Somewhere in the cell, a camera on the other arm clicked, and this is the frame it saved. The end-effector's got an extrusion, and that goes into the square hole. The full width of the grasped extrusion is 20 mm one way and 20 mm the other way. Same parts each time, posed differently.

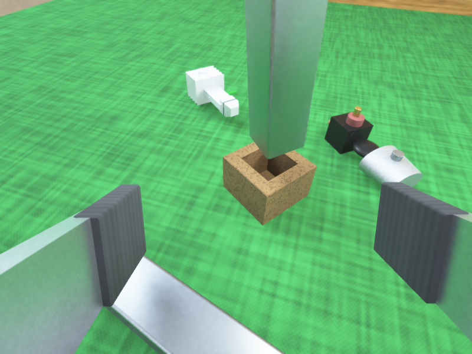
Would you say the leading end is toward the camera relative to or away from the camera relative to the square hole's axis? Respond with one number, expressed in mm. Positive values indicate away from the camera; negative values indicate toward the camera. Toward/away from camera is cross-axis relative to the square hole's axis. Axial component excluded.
+1.8
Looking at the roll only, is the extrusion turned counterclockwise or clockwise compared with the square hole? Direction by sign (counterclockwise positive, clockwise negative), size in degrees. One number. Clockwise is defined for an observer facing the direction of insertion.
-14
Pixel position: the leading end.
(276, 139)
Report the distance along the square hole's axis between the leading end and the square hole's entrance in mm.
12.3 mm

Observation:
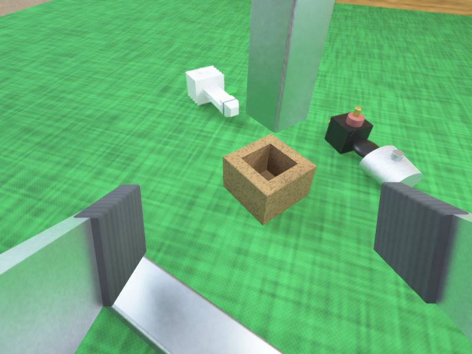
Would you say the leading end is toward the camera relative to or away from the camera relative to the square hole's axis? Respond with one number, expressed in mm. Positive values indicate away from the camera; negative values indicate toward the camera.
0.0
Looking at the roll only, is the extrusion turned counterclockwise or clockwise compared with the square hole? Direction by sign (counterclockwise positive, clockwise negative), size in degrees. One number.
0
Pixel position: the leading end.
(276, 114)
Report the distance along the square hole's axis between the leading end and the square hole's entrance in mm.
27.1 mm

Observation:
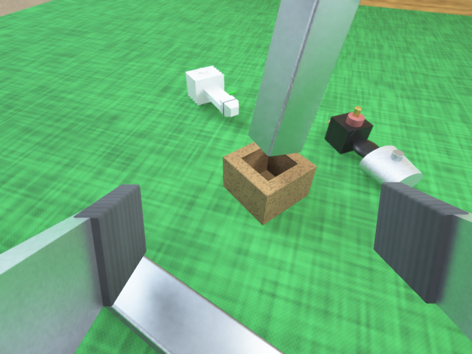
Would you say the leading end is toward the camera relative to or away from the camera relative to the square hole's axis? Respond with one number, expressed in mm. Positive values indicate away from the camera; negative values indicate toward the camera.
+1.5
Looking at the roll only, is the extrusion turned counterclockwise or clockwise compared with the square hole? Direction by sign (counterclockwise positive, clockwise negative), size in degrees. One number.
-11
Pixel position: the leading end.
(274, 143)
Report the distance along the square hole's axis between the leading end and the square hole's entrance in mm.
10.6 mm

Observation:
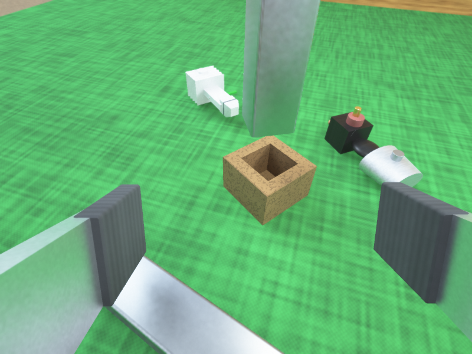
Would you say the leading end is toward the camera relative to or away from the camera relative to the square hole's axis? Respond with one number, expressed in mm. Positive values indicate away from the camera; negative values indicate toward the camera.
+1.9
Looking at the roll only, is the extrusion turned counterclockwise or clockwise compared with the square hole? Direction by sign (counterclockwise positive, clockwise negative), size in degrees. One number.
-26
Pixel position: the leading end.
(267, 122)
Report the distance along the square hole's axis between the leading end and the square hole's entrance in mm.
21.3 mm

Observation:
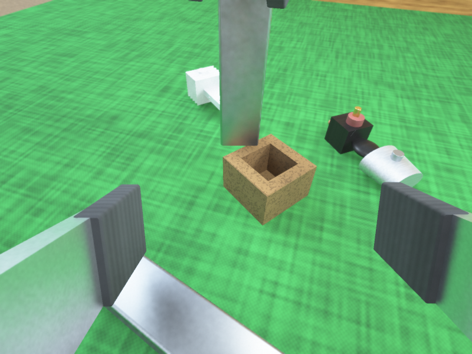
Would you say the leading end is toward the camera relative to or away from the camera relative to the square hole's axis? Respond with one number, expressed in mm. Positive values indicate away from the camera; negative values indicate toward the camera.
+17.2
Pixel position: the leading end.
(238, 134)
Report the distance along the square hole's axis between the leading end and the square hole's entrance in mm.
2.6 mm

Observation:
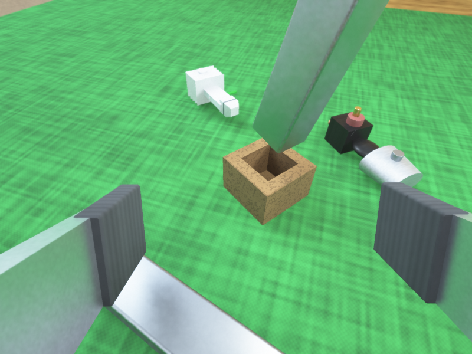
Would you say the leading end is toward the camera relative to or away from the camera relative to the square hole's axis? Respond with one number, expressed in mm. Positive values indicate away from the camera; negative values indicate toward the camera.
+5.0
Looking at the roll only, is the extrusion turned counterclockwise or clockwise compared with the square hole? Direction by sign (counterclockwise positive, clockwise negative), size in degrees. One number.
+1
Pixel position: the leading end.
(278, 133)
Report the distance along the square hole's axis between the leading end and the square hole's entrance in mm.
14.1 mm

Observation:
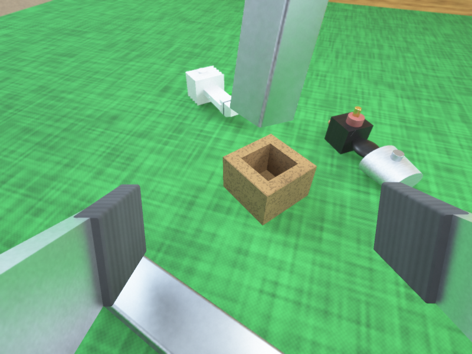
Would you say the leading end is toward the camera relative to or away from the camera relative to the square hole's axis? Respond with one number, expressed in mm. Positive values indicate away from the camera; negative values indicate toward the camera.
-5.8
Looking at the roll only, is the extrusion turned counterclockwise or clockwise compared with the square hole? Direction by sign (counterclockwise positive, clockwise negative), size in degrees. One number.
-1
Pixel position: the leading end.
(261, 113)
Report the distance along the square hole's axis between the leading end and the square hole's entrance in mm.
30.7 mm

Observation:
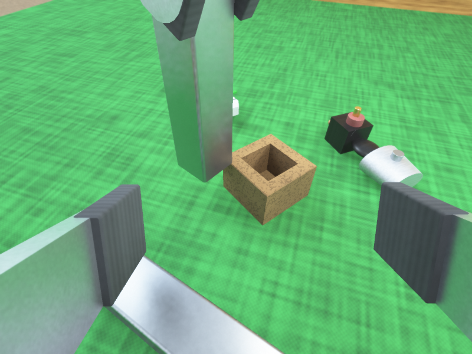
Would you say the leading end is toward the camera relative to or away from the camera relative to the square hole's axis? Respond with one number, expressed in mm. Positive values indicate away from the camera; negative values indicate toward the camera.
-3.6
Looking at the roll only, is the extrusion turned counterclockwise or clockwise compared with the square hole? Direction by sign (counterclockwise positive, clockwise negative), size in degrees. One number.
+11
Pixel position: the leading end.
(205, 163)
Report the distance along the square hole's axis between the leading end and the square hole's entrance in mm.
0.3 mm
